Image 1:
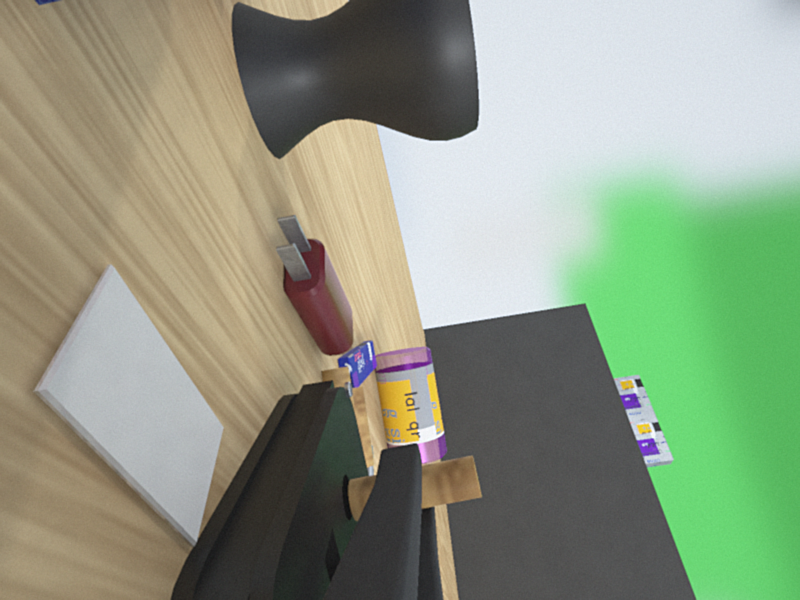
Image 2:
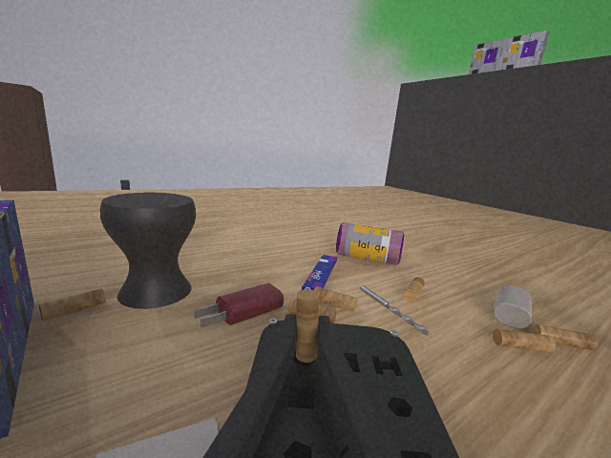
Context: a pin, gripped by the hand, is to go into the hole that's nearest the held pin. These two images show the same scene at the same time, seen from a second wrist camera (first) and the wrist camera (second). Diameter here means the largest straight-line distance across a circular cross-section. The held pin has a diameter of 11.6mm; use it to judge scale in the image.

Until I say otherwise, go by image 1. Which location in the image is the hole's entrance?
x=347, y=497

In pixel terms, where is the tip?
x=354, y=499

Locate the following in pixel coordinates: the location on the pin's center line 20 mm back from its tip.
x=420, y=487

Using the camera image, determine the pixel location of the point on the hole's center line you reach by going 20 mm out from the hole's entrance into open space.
x=415, y=487

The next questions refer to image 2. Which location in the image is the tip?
x=306, y=354

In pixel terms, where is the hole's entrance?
x=303, y=357

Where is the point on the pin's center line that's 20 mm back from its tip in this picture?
x=307, y=323

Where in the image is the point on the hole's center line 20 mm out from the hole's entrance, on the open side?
x=306, y=325

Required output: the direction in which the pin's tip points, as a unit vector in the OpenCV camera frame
[-0.02, 0.96, 0.28]

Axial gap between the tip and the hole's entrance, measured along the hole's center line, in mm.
1.7 mm

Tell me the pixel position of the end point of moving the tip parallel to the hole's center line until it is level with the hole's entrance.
x=306, y=357

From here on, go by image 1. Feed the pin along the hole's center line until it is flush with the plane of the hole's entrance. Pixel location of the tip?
x=348, y=500

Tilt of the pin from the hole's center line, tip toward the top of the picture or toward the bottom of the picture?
Down

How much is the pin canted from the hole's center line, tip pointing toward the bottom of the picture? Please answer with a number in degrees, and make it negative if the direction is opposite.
3

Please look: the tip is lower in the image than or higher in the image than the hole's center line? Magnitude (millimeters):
Lower, 1.0 mm

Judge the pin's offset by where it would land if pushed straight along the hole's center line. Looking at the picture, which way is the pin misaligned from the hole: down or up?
Down

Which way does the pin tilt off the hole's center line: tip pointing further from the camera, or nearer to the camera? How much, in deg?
Further, 2°

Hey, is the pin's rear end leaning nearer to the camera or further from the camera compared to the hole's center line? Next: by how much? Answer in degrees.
Nearer, 2°

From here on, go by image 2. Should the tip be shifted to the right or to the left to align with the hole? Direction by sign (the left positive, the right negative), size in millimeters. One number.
1.3

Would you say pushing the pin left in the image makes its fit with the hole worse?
No

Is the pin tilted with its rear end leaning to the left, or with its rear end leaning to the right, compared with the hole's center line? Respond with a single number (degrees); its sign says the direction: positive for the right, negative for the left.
-4
